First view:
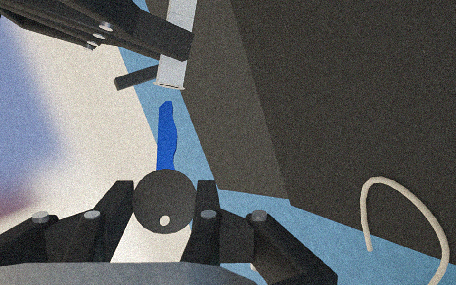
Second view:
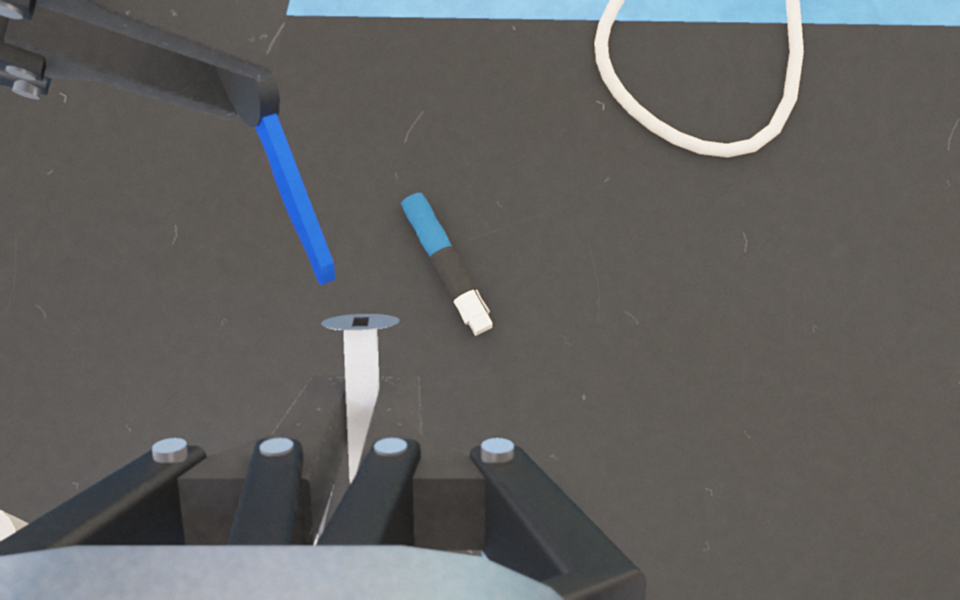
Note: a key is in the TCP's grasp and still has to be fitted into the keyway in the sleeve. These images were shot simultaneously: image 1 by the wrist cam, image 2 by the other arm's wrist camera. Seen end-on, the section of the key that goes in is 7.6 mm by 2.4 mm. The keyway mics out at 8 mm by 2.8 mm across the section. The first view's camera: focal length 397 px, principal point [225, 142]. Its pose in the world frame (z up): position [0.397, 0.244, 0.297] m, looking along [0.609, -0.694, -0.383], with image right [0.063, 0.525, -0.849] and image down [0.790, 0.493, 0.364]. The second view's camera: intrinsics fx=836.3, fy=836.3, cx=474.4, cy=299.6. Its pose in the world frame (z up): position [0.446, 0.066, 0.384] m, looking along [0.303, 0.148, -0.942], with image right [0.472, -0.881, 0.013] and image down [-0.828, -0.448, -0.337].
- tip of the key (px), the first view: [169, 101]
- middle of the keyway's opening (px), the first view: [169, 85]
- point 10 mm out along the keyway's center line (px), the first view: [165, 109]
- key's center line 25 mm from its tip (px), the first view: [166, 161]
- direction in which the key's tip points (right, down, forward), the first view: [-0.01, -0.95, 0.31]
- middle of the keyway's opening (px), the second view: [360, 321]
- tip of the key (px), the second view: [327, 282]
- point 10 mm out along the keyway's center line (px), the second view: [358, 265]
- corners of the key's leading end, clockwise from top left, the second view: [319, 284], [332, 279], [335, 279], [323, 284]
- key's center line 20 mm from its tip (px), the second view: [284, 171]
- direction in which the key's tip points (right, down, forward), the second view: [0.33, 0.93, 0.16]
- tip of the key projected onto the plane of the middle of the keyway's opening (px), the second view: [329, 322]
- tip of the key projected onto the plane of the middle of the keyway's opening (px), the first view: [171, 84]
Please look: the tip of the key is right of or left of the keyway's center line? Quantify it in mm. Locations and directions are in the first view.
1.1 mm right
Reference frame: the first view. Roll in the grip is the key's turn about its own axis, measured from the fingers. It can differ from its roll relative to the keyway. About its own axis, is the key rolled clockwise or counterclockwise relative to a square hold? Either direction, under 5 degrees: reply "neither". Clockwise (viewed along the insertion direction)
neither
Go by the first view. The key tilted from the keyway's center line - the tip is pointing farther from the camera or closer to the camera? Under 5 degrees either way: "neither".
farther
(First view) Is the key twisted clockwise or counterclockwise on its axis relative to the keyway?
counterclockwise
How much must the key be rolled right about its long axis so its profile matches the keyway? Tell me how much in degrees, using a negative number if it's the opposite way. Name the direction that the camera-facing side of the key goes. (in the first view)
21.8
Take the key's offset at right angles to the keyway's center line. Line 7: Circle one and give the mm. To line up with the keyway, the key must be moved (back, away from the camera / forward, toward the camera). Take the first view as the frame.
Back, away from the camera, 5.3 mm
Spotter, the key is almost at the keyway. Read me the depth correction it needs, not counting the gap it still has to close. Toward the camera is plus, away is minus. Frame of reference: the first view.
-5.3 mm
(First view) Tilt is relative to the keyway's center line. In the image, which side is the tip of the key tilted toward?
Left
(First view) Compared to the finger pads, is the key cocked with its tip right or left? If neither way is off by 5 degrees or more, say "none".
none
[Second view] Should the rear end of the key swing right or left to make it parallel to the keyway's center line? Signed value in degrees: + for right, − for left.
18.5
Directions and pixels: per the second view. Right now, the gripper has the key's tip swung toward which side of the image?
Right
